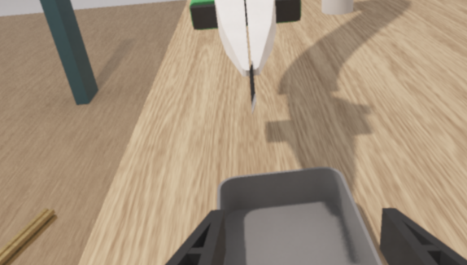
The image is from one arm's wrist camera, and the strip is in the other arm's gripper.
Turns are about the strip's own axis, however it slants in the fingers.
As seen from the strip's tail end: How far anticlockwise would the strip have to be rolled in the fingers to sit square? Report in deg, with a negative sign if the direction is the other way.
-19
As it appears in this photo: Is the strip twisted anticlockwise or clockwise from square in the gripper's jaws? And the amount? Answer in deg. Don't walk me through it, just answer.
19° clockwise
